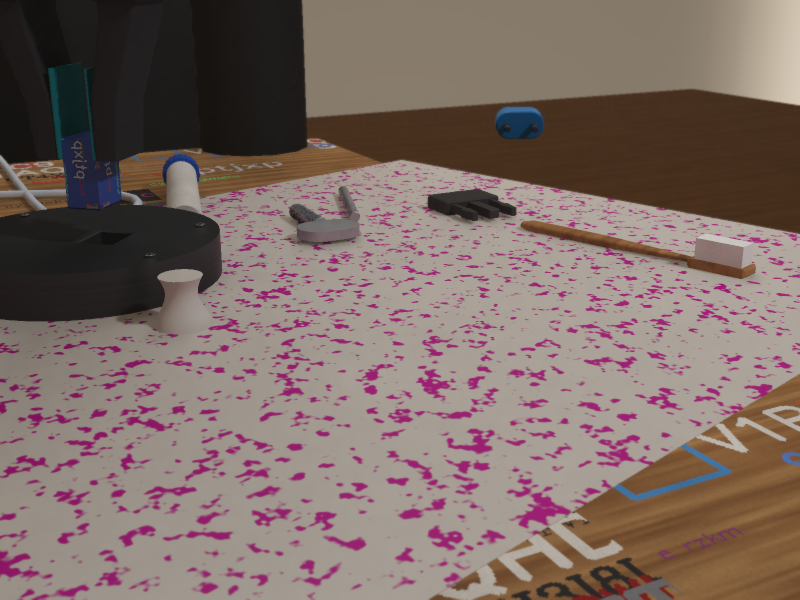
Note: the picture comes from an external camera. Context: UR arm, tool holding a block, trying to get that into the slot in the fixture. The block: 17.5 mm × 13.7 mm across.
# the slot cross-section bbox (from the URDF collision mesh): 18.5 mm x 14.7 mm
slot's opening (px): (106, 237)
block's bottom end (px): (95, 205)
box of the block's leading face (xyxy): [70, 200, 119, 210]
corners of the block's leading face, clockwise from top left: (70, 208), (91, 200), (119, 201), (99, 210)
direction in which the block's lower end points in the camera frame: [0.00, 0.95, 0.31]
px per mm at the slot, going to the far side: 0.6
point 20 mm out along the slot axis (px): (101, 188)
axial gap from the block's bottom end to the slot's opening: 14.1 mm
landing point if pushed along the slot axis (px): (98, 240)
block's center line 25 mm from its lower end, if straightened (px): (89, 141)
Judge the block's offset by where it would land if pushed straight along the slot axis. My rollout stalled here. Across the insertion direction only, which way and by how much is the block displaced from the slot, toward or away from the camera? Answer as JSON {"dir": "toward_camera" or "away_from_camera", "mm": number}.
{"dir": "toward_camera", "mm": 3.6}
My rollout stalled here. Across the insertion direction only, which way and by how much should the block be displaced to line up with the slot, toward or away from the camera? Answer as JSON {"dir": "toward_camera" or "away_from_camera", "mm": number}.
{"dir": "away_from_camera", "mm": 3.6}
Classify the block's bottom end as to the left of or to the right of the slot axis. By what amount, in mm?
left, 3.0 mm
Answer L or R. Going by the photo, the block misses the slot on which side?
L
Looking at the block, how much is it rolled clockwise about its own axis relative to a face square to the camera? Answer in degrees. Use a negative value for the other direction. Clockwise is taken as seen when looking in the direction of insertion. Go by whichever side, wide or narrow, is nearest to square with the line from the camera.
30
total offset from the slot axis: 4.7 mm
